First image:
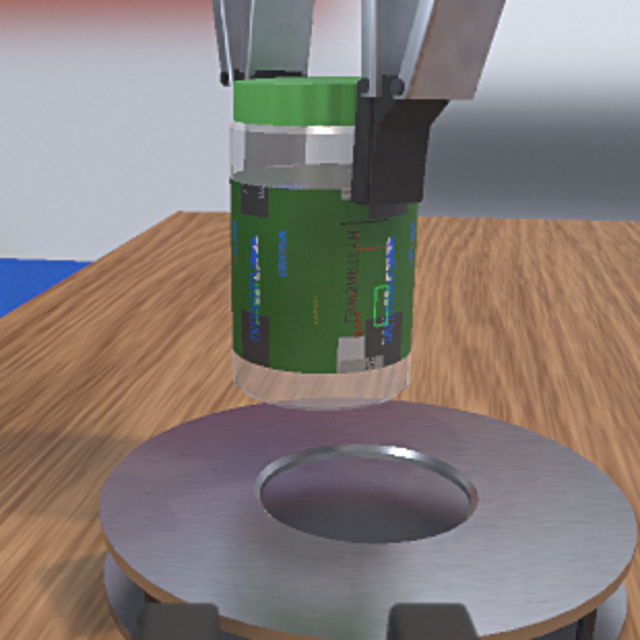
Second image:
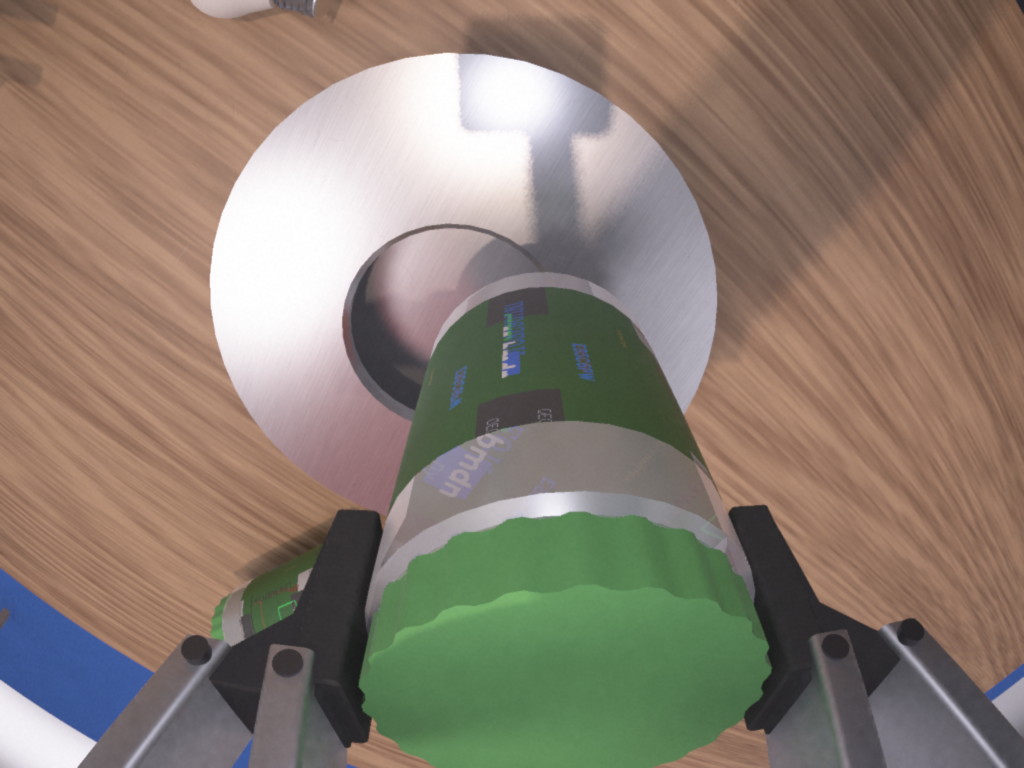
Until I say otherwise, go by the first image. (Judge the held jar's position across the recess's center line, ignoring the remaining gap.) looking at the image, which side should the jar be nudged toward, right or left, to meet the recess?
right

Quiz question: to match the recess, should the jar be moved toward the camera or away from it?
Toward it
